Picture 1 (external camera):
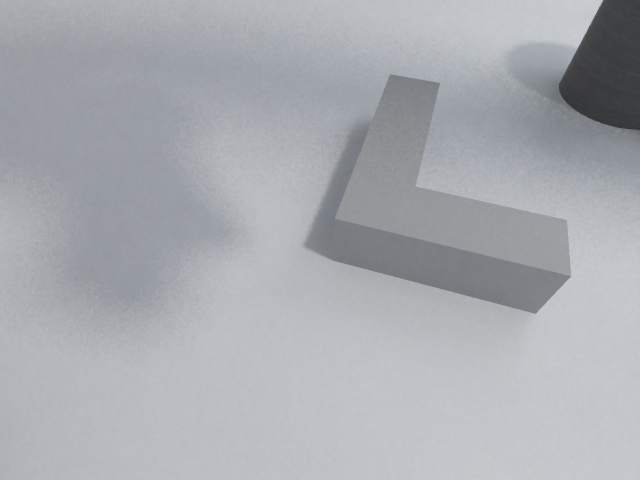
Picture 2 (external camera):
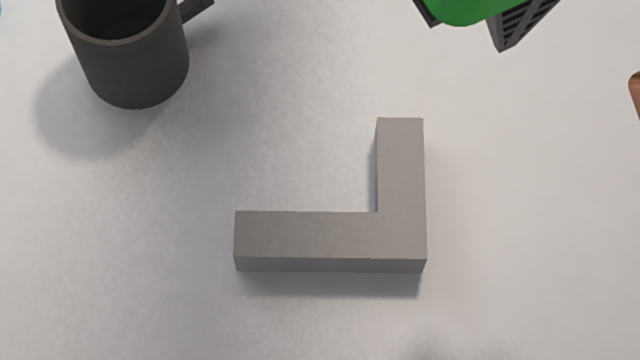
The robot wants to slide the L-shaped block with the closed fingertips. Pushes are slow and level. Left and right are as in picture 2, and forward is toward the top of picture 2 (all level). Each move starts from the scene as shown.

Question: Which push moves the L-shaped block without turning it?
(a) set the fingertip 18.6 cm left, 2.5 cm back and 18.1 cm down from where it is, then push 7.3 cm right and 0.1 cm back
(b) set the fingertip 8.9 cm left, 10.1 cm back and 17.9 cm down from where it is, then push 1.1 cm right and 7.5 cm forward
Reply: (a)
